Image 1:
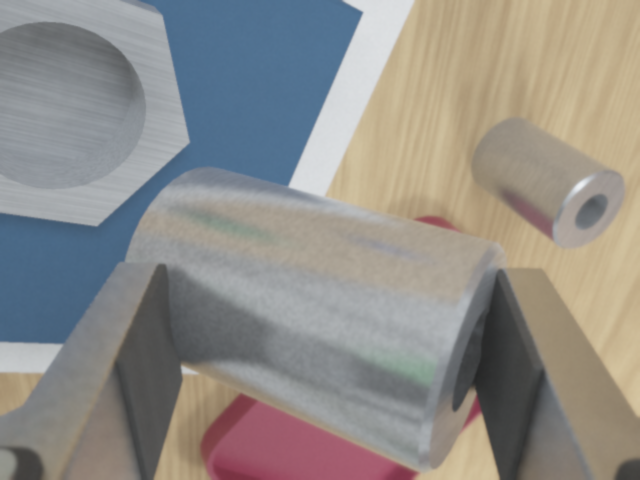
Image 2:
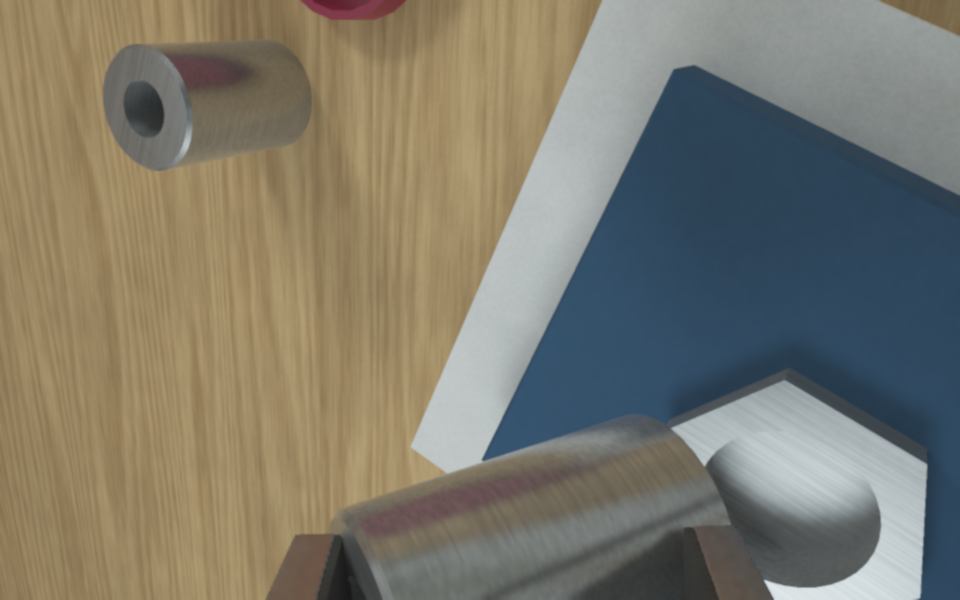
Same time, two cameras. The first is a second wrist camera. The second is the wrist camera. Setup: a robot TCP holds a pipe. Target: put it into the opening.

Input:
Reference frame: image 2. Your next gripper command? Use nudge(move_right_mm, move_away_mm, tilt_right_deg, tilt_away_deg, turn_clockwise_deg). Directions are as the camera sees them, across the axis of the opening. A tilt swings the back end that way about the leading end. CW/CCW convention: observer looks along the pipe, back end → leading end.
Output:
nudge(18.2, 11.6, 33, -13, 0)
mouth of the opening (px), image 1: (57, 111)
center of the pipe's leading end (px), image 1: (193, 261)
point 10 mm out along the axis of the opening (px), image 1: (64, 132)
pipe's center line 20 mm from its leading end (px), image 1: (291, 296)
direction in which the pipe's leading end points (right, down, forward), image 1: [-0.87, -0.26, 0.42]
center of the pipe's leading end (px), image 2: (661, 516)
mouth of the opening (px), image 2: (784, 511)
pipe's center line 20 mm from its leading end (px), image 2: (554, 558)
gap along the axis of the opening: 36 mm
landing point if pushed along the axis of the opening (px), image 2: (712, 422)
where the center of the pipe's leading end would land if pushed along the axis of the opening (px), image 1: (146, 169)
